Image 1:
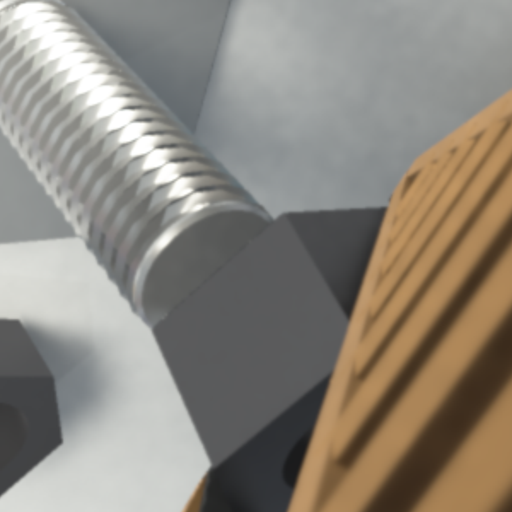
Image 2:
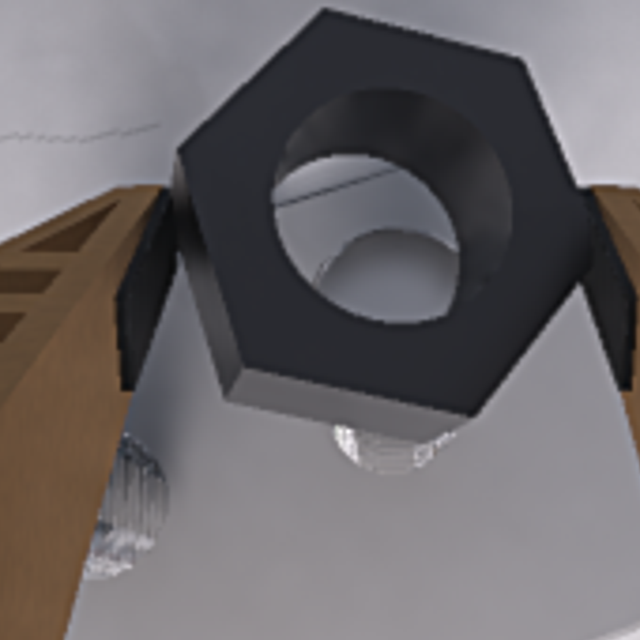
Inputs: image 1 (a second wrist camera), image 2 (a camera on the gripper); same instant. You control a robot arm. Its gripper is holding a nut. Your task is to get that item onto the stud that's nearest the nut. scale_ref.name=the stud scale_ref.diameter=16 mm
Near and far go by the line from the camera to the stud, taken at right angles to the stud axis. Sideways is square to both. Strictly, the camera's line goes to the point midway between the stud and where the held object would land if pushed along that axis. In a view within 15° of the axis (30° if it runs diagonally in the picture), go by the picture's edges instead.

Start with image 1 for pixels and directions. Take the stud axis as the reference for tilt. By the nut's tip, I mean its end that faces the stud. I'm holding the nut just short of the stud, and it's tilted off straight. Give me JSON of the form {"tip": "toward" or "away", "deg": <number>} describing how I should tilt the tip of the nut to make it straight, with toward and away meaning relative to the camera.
{"tip": "away", "deg": 5}
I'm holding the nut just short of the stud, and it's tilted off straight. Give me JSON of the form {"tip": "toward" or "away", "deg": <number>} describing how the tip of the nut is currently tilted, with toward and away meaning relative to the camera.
{"tip": "toward", "deg": 5}
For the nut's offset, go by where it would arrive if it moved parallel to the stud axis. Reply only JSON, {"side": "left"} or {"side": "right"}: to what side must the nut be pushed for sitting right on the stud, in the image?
{"side": "left"}
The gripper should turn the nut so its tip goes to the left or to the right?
So the tip goes to the left.
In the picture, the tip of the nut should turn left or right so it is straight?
left
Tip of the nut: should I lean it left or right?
Left.
